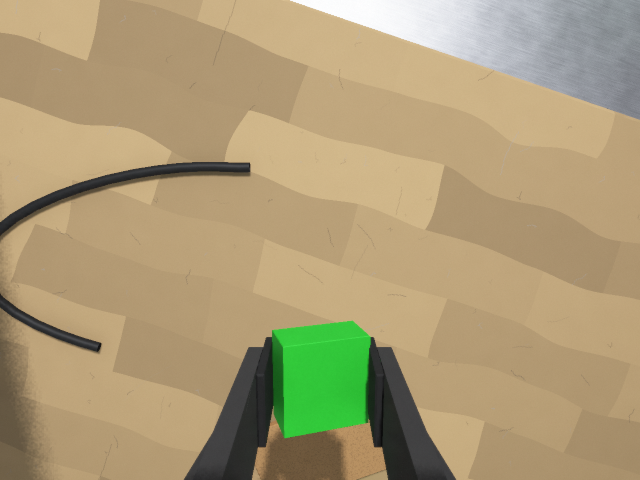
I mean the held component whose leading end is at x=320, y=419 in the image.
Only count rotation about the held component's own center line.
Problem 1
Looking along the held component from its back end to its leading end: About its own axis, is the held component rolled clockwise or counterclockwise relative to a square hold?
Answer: counterclockwise

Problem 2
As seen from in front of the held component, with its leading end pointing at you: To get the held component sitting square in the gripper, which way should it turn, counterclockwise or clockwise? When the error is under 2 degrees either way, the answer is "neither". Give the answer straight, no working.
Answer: counterclockwise
